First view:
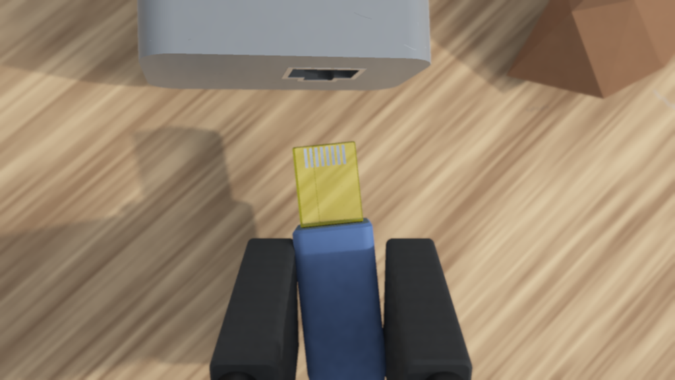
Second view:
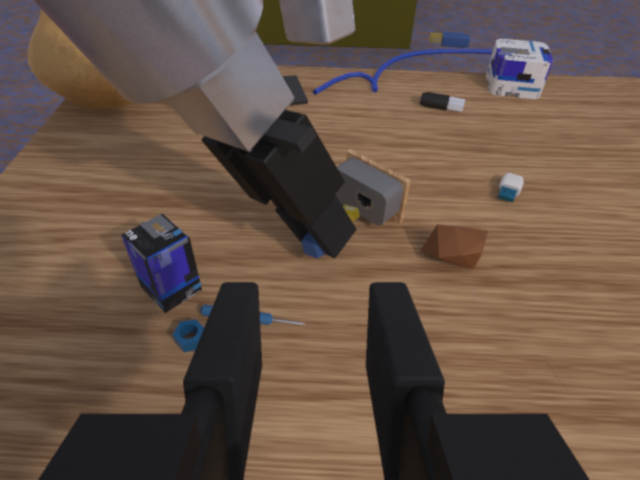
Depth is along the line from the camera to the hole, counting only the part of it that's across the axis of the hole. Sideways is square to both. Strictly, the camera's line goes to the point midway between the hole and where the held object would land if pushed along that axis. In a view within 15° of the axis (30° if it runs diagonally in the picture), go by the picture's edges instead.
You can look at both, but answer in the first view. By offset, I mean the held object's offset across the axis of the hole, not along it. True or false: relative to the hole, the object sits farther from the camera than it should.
True
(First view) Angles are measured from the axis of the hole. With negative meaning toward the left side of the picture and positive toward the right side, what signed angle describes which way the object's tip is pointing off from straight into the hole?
-4°
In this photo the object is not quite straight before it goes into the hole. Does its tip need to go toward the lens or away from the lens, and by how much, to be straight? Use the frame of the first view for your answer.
Away from the lens, 4°
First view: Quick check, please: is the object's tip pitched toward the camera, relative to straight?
Yes
